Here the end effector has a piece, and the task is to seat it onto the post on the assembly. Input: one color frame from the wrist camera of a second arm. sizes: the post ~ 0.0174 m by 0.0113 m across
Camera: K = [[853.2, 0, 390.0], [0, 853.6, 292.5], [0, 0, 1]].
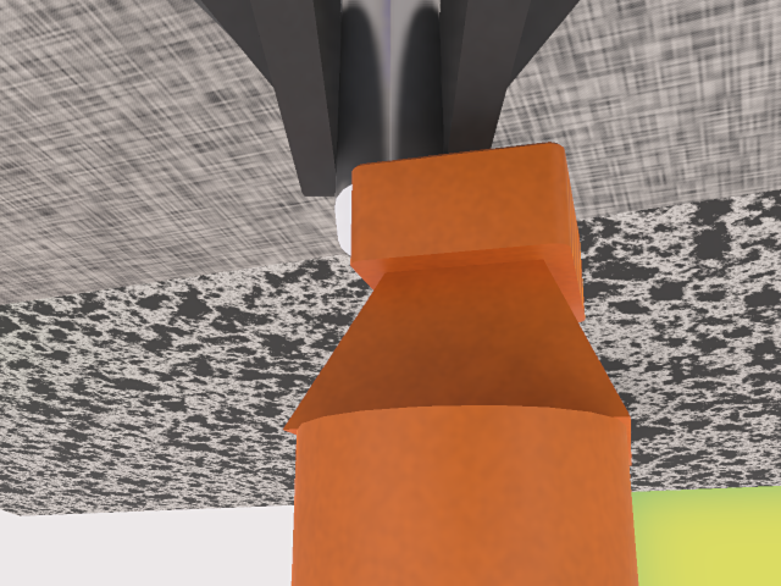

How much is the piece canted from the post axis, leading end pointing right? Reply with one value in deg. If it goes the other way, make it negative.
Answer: +1

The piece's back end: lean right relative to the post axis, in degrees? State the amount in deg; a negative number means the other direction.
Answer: -1

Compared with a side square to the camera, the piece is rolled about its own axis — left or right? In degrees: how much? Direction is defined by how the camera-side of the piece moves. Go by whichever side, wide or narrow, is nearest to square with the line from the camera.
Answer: Left, 9°

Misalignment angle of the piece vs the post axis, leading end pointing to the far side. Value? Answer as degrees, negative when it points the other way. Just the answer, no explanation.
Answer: -10

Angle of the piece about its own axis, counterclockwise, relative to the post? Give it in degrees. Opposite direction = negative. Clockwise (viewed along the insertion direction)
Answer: +15

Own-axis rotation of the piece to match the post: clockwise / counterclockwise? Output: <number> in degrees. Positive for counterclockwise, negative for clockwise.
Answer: -15

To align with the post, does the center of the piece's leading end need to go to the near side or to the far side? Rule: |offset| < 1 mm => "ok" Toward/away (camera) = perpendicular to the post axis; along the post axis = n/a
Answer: Far side

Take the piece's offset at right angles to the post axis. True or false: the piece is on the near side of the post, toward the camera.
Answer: True

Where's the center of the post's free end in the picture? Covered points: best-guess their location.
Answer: (390, 224)

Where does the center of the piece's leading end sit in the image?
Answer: (476, 207)

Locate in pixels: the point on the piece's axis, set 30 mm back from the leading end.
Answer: (486, 532)

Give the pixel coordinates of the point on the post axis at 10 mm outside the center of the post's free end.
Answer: (390, 310)

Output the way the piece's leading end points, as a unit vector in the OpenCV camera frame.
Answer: [0.00, -0.95, 0.30]

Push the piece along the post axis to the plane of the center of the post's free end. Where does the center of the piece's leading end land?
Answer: (475, 185)

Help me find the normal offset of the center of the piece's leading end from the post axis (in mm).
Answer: 10.9 mm
